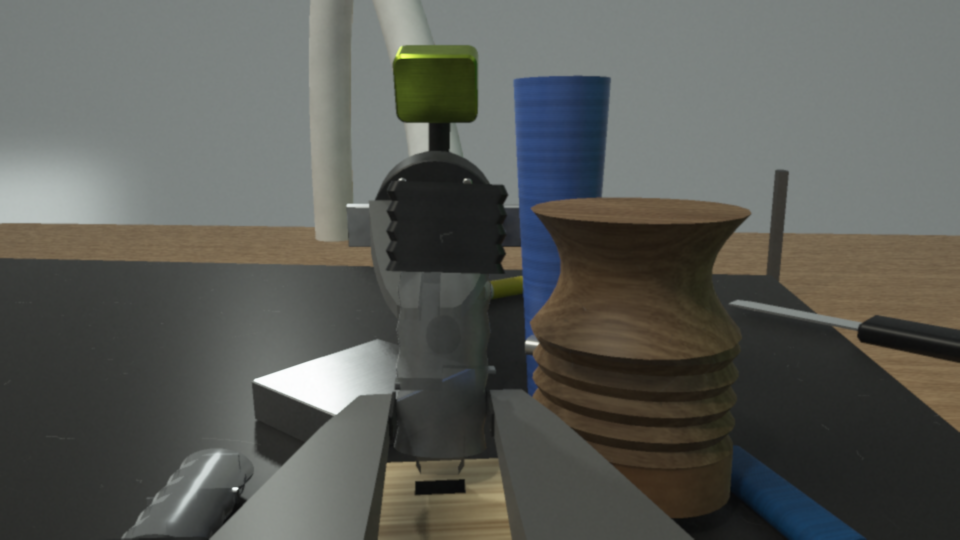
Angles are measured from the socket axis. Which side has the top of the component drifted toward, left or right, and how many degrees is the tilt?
Right, 3°
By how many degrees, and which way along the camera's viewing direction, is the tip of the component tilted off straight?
6° toward the camera
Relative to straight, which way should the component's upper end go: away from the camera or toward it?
Its upper end should go toward the camera.
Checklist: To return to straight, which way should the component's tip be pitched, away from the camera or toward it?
The tip should be pitched 6° away from the camera.
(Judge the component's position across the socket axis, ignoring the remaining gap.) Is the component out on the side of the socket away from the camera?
Yes
